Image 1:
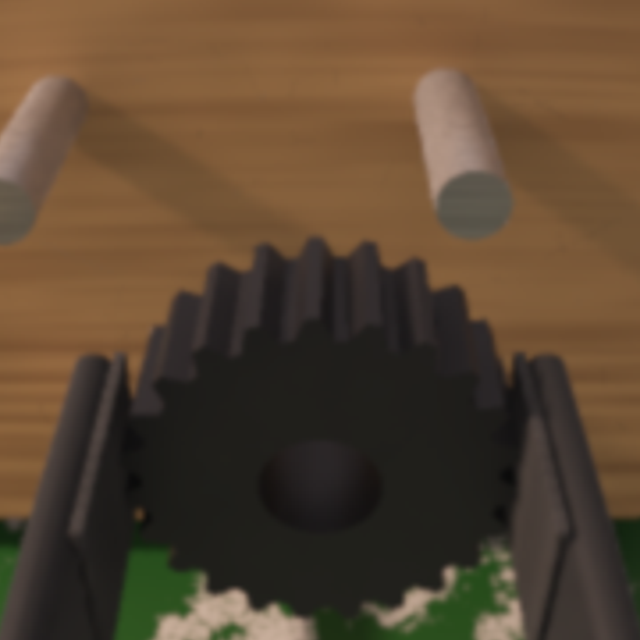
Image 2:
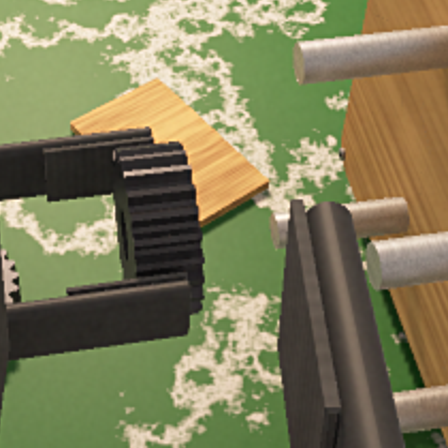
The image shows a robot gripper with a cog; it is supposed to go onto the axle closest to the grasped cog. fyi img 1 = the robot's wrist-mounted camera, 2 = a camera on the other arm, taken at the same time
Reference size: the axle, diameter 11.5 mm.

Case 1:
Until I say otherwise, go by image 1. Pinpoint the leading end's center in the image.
(322, 396)
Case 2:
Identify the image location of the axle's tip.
(474, 205)
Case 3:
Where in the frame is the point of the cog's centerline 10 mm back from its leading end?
(321, 452)
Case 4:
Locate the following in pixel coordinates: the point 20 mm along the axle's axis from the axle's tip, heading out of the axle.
(492, 276)
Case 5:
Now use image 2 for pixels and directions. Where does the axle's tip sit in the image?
(373, 266)
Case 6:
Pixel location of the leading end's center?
(188, 227)
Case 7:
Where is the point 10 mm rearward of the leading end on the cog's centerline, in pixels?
(147, 232)
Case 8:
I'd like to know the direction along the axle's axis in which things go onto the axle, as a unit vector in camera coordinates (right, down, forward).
[0.99, -0.13, 0.11]
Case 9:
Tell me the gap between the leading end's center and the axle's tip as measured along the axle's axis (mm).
39.9
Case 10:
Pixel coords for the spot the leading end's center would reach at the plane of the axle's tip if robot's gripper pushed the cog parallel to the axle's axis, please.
(345, 207)
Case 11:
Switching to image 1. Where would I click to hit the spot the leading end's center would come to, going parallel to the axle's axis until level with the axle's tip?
(323, 229)
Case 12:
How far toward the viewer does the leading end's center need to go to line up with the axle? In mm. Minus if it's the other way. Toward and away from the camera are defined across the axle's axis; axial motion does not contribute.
1.0
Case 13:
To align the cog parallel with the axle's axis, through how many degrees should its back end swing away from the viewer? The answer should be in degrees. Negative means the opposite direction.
0
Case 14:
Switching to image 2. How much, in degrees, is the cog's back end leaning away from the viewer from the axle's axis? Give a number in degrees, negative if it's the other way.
0
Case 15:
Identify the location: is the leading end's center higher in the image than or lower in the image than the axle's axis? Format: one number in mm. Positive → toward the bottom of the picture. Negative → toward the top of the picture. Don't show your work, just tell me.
-14.9
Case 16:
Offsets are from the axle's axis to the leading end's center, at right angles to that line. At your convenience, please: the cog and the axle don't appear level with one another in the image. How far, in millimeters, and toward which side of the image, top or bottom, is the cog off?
Toward the top, 14.9 mm
